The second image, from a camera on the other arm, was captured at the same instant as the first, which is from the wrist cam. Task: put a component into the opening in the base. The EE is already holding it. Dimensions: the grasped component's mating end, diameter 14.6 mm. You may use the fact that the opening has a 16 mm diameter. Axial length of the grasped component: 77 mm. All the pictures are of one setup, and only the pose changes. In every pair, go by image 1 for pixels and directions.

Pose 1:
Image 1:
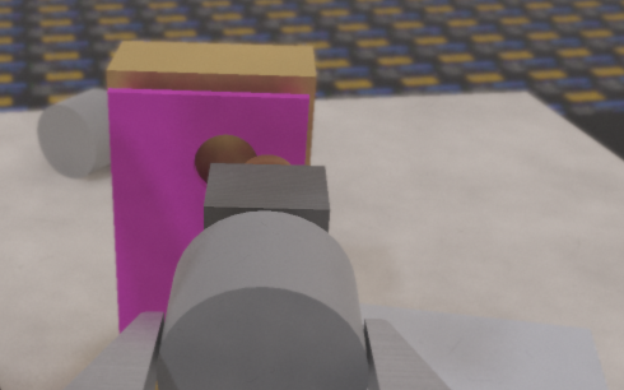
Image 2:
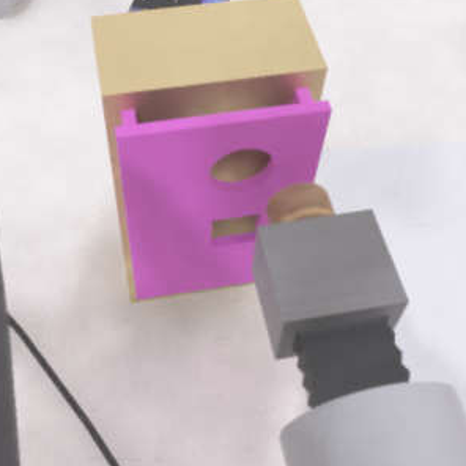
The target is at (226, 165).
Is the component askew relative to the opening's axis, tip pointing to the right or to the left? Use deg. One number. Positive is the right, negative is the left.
0
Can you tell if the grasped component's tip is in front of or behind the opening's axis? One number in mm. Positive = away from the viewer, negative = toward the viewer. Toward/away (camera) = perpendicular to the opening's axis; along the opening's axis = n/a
-1.4
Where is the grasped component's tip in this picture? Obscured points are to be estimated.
(267, 182)
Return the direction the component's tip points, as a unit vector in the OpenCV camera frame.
[0.06, -0.51, 0.86]

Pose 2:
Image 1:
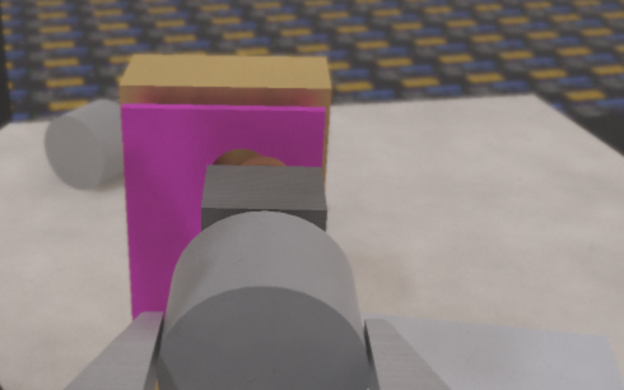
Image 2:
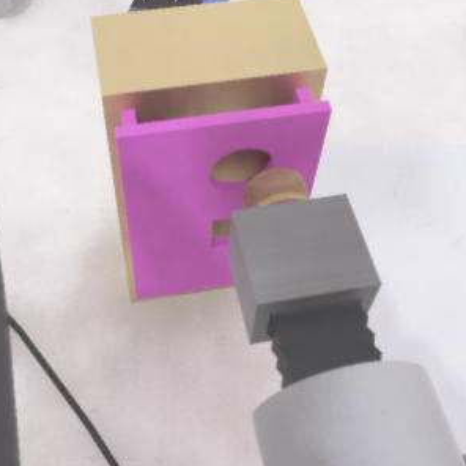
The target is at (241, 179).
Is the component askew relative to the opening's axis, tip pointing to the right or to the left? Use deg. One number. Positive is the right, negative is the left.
0
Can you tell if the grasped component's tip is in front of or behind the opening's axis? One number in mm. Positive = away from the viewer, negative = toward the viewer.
-2.4
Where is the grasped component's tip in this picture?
(263, 184)
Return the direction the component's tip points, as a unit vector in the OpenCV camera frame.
[0.05, -0.50, 0.86]
